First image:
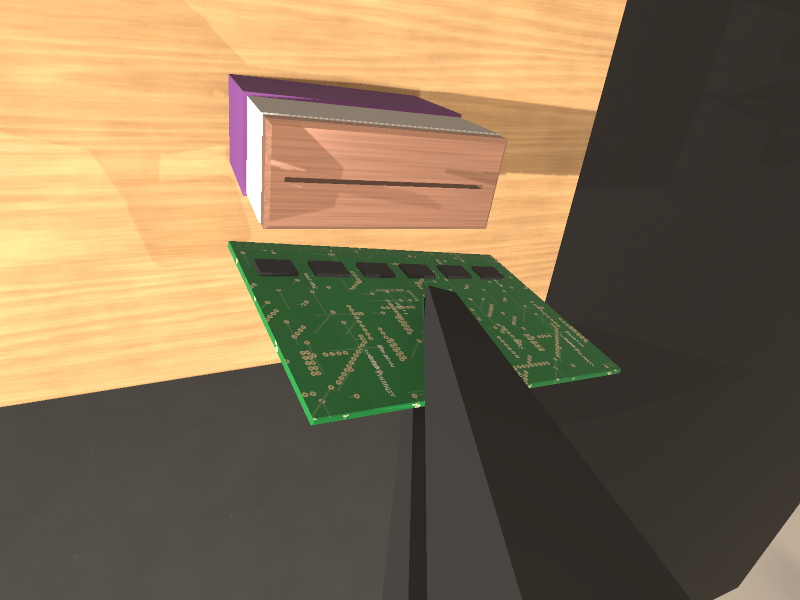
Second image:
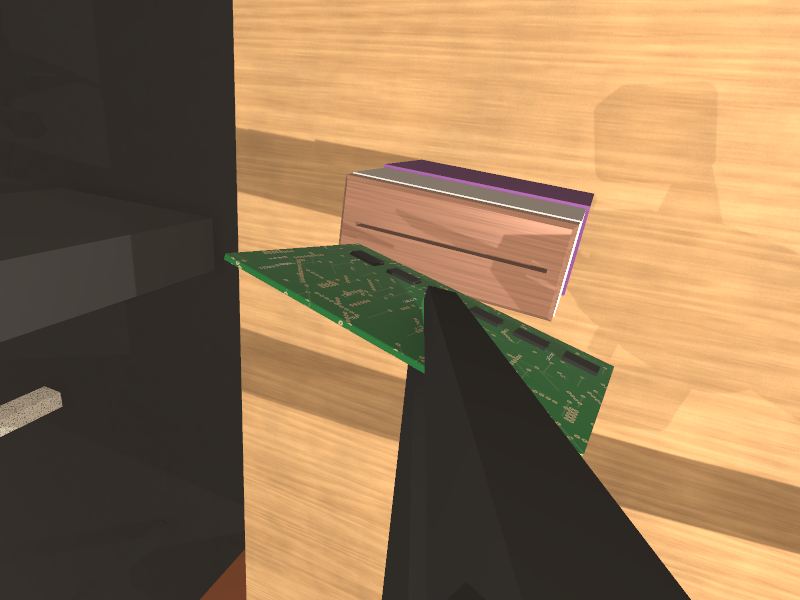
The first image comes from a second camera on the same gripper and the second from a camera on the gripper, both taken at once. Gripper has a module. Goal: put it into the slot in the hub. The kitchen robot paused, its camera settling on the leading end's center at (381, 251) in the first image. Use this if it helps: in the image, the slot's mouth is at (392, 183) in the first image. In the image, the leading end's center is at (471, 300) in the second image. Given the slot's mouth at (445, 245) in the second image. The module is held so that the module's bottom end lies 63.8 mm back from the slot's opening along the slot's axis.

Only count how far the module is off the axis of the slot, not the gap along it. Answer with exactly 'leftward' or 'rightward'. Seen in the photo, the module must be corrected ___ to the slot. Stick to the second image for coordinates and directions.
leftward
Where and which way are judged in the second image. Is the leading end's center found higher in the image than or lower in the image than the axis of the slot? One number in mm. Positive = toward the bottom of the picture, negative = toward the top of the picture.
+3
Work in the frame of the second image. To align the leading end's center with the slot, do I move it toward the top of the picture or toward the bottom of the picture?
Up
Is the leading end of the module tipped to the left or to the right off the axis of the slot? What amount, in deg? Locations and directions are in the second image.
6° right
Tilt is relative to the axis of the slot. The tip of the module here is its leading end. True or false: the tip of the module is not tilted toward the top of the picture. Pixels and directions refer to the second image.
True
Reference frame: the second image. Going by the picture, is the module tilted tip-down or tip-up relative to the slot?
tip-down
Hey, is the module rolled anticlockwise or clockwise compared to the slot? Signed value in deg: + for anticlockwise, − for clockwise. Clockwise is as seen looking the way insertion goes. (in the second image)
-8
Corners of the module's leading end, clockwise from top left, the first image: (237, 240), (485, 254), (483, 258), (236, 246)
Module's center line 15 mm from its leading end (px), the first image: (404, 278)
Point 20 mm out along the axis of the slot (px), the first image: (411, 199)
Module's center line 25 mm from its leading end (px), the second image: (440, 313)
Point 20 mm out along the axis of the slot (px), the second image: (430, 255)
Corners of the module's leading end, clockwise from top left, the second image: (364, 245), (606, 362), (604, 367), (362, 250)
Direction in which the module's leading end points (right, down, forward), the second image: [0.47, -0.14, 0.87]
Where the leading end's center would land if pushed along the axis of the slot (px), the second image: (509, 256)
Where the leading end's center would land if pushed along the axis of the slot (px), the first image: (325, 186)
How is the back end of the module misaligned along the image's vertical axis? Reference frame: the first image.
Tilted down
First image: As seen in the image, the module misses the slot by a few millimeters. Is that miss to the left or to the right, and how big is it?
To the left, 29 mm
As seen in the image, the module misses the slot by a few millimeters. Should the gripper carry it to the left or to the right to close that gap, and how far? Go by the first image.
To the right, 29 mm
